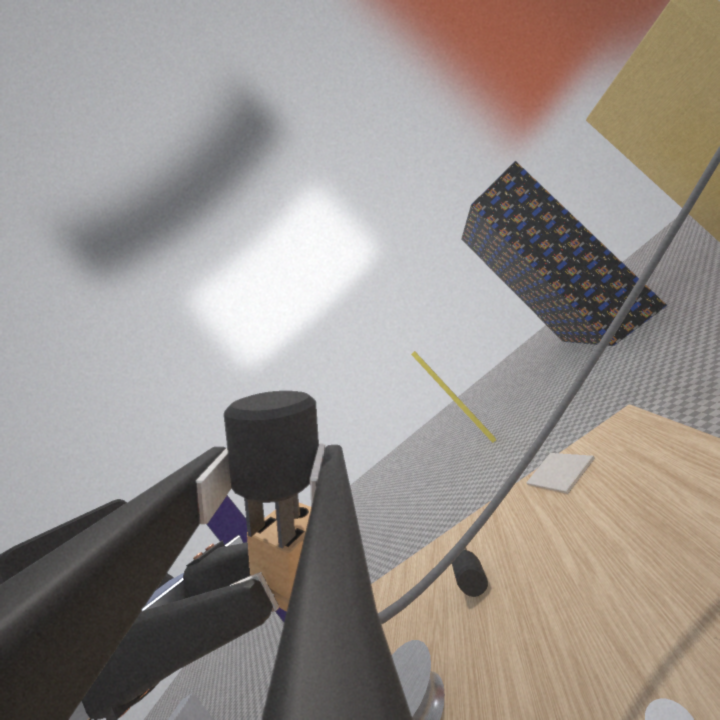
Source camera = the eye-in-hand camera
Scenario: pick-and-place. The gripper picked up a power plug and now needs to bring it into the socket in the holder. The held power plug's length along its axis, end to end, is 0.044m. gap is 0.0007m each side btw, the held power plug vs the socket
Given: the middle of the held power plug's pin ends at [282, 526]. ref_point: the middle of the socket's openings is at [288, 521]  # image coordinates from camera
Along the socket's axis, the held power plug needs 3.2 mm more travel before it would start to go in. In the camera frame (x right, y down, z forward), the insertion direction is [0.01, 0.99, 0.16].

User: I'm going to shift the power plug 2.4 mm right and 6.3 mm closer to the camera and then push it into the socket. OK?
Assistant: No. That move goes the wrong way. Tilt the power plug's rear end 2° closer to the camera, pivoting on its tip. Turn it 3° clockwise, as seen from its rear end. Move the power plug 2.4 mm right and 6.3 mm farther from the camera. Then guide it straight in.
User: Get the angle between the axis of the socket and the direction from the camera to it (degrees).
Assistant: 54
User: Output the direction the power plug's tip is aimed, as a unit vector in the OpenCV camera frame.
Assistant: [0.05, 0.99, 0.13]
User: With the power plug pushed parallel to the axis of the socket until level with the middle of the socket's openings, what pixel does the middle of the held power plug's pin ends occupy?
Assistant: [282, 535]
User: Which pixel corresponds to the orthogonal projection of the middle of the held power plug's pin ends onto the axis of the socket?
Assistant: [288, 513]
